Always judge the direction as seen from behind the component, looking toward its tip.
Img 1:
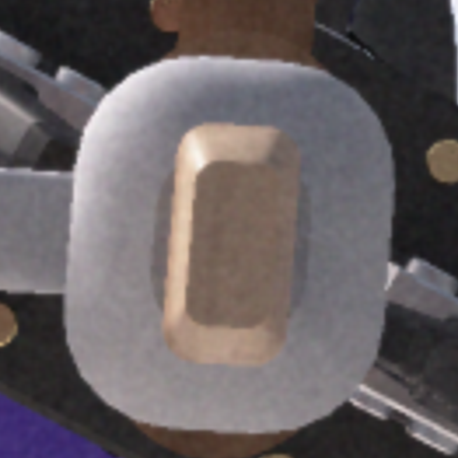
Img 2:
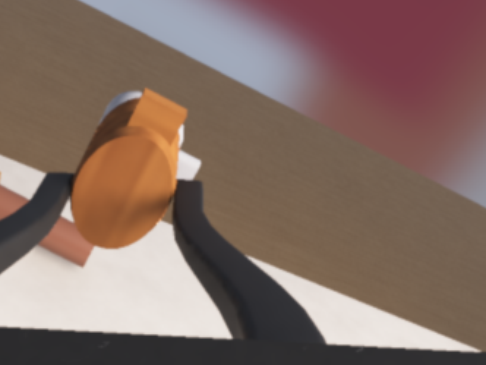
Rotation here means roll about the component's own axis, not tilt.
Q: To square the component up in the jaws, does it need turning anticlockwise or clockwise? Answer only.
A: anticlockwise
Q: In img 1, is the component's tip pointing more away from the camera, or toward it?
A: toward
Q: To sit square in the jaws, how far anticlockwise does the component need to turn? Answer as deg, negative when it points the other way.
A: 24.7
